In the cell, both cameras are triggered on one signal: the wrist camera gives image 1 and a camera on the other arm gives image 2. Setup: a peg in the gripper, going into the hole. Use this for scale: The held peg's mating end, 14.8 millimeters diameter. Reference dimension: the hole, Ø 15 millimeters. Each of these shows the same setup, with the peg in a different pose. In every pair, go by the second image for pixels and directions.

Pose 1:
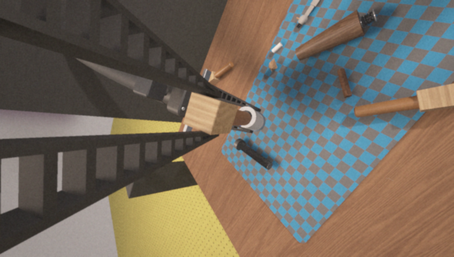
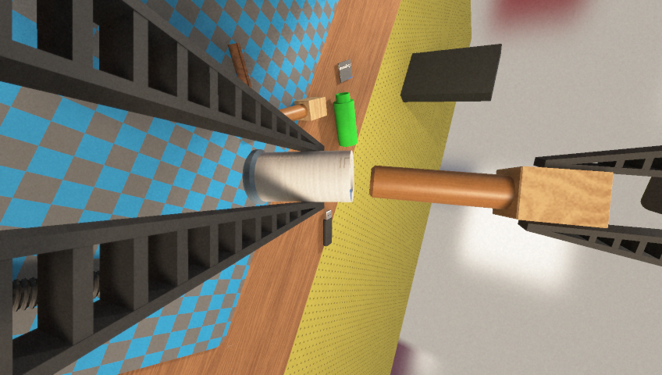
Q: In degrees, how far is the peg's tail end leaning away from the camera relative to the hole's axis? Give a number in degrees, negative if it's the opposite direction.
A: +2
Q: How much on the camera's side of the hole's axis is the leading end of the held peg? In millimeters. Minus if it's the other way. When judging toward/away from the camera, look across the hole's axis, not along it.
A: -2.3
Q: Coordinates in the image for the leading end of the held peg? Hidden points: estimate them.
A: (370, 181)
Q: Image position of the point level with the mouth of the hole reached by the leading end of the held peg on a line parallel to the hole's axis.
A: (352, 181)
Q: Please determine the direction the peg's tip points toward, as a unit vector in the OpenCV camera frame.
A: [-0.99, -0.09, 0.14]

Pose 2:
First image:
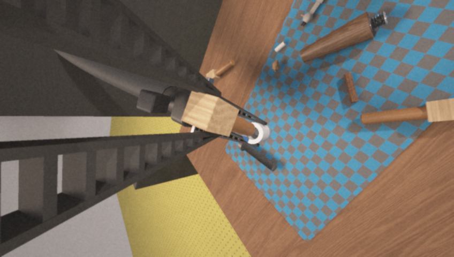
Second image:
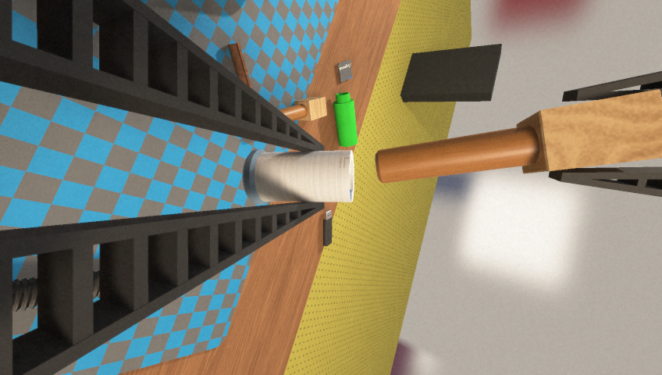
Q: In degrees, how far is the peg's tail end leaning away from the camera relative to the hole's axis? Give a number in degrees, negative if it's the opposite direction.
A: -7
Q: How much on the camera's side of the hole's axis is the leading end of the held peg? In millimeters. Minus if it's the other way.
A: +1.6
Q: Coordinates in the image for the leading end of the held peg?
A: (377, 167)
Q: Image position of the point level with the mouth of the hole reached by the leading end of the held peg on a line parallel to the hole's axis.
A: (351, 167)
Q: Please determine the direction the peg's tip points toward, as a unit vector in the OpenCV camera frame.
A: [-0.95, 0.12, 0.29]

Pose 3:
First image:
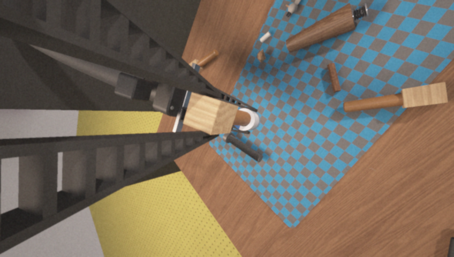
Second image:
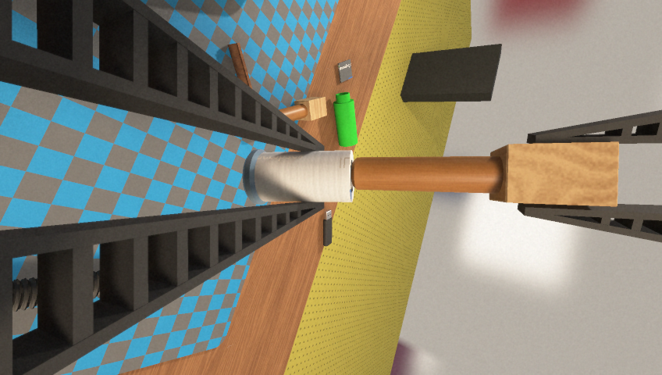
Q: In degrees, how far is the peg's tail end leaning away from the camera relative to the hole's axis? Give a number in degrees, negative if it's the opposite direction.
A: -7
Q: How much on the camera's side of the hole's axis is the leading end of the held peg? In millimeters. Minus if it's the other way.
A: -0.9
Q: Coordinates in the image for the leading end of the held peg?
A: (354, 173)
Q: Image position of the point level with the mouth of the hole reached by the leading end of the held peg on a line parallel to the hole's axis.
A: (352, 173)
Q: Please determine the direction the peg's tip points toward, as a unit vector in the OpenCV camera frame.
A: [-0.96, -0.02, 0.29]

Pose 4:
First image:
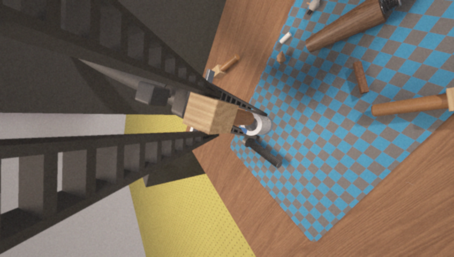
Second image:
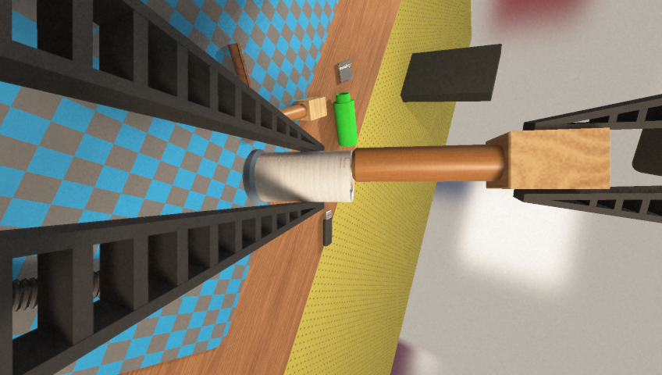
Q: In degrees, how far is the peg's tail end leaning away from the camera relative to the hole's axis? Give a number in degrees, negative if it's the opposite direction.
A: 0
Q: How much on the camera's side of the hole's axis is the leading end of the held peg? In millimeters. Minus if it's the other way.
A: +4.5
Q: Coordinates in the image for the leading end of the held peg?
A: (352, 165)
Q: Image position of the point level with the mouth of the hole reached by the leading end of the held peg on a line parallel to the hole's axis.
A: (350, 165)
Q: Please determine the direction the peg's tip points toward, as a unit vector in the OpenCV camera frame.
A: [-0.99, 0.00, 0.16]

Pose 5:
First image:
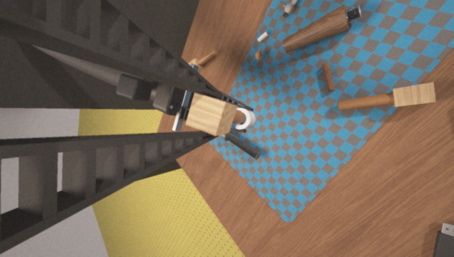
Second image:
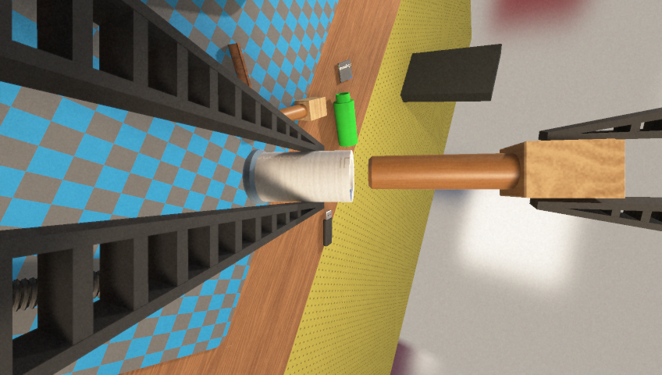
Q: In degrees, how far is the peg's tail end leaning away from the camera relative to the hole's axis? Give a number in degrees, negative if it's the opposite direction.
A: 0
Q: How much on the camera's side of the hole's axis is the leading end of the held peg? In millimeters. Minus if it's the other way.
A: +1.2
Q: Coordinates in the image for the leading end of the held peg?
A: (368, 172)
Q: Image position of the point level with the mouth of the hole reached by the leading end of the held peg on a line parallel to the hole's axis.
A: (351, 172)
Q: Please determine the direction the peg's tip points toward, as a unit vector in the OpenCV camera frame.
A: [-0.99, 0.00, 0.17]
